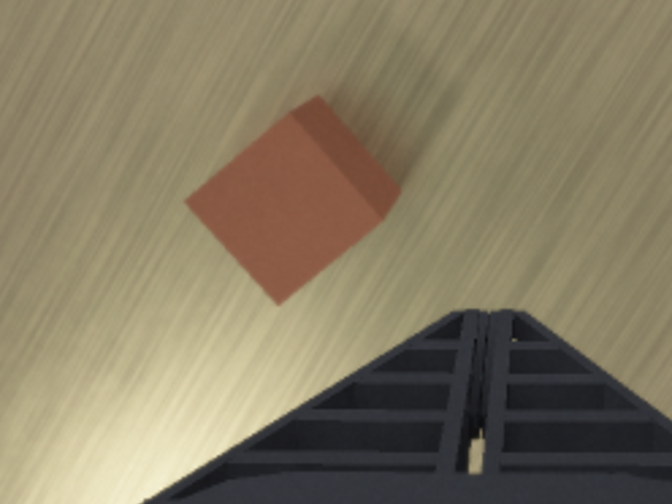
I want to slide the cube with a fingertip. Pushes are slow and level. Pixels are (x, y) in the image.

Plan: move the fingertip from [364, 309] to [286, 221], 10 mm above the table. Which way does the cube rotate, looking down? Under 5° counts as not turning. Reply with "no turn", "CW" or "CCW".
CW
